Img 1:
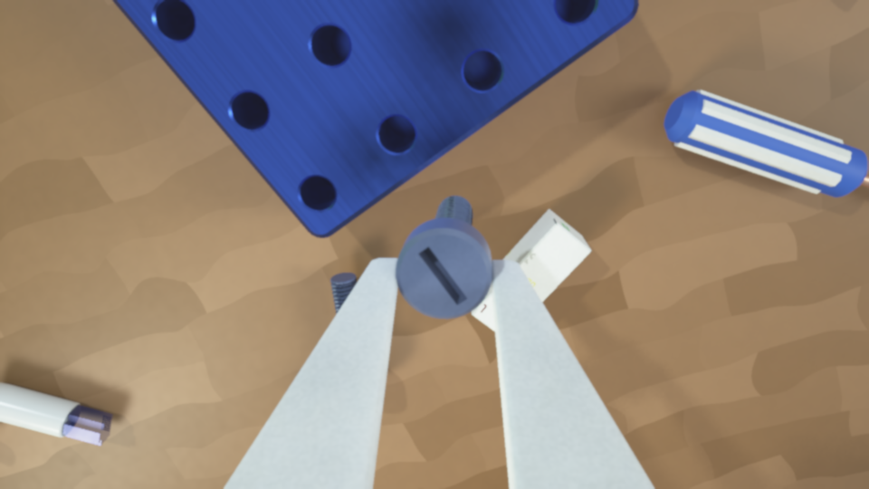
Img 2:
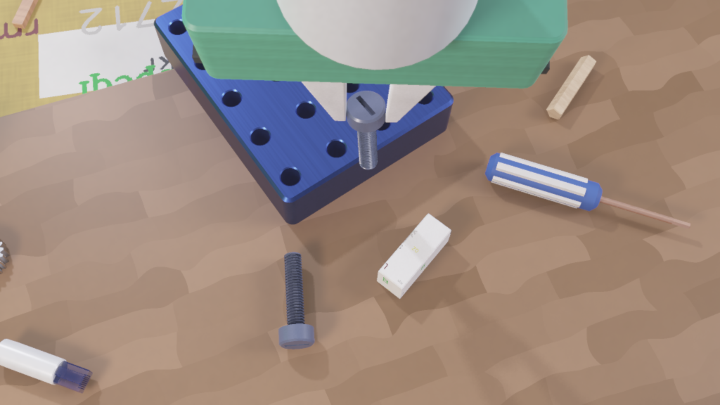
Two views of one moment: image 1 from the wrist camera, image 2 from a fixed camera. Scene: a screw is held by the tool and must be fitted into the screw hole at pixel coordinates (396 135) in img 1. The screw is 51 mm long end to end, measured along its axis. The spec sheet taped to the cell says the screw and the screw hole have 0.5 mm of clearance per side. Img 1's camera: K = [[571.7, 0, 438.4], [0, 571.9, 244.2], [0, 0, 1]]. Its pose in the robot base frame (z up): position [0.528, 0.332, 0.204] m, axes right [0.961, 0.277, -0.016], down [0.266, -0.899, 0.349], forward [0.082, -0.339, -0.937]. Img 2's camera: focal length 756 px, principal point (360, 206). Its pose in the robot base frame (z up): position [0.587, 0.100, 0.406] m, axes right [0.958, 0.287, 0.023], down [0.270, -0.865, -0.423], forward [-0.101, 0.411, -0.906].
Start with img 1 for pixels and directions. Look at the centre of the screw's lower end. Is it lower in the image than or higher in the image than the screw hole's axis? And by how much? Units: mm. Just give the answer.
18.4 mm lower

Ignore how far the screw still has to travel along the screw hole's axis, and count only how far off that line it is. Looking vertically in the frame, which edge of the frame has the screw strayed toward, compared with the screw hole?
The bottom edge

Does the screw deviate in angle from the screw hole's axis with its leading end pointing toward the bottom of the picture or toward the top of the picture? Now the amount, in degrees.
3.1° down

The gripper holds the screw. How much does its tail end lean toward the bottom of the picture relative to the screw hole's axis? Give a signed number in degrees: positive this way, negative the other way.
-3.1

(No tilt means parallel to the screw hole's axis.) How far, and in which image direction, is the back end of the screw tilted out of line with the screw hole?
3.3° to the left

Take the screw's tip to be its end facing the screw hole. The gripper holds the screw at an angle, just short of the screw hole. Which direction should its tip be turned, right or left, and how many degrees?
Left, 3.3 degrees

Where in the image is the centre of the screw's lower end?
(455, 212)

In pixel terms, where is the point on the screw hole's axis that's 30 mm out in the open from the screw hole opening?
(386, 155)

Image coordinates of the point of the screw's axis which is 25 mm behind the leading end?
(450, 237)

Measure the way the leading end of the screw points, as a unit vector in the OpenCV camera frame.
[0.07, -0.30, 0.95]

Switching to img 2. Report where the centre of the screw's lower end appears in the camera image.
(368, 162)

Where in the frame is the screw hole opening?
(336, 148)

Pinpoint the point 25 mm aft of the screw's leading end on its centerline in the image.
(367, 136)

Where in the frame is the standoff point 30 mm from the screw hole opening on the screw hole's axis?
(336, 120)

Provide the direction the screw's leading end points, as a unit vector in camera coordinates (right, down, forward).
[0.03, 0.47, 0.88]

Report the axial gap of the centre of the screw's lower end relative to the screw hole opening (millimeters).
18.3

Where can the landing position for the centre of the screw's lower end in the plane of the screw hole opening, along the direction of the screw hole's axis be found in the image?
(367, 177)

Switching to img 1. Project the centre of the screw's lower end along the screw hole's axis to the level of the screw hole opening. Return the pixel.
(454, 194)

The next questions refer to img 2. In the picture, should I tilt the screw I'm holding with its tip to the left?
Yes

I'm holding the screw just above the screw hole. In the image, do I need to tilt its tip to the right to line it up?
No
